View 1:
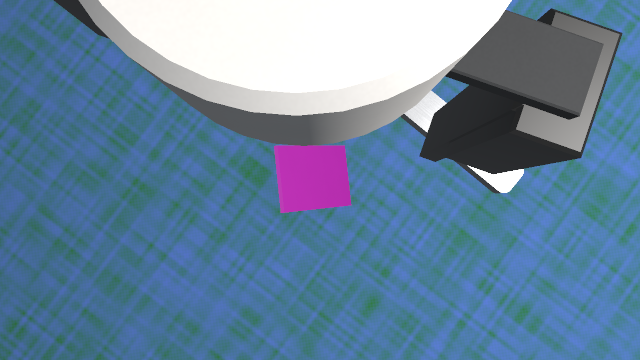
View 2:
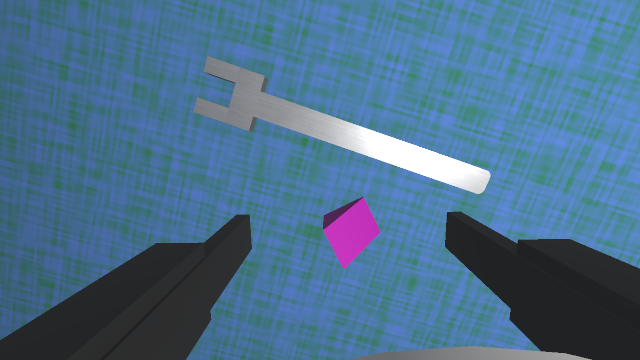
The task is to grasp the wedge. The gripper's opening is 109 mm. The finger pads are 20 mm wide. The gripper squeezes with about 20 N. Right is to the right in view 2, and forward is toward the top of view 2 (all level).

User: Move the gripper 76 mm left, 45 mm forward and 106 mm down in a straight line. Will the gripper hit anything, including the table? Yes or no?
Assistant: Yes
